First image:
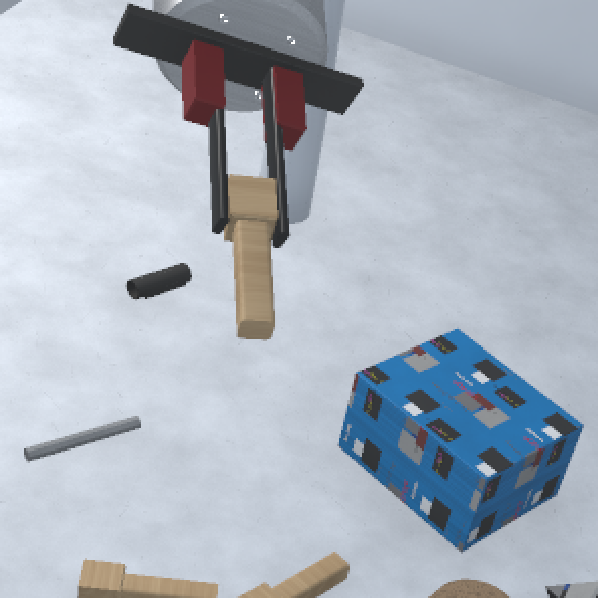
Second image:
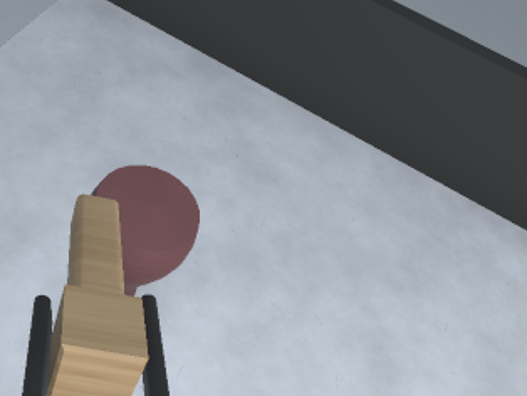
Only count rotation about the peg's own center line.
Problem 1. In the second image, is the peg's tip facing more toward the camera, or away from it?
Away
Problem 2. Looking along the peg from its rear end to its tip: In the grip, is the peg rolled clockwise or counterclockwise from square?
Clockwise
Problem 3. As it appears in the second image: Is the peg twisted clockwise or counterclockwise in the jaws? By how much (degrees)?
14° clockwise
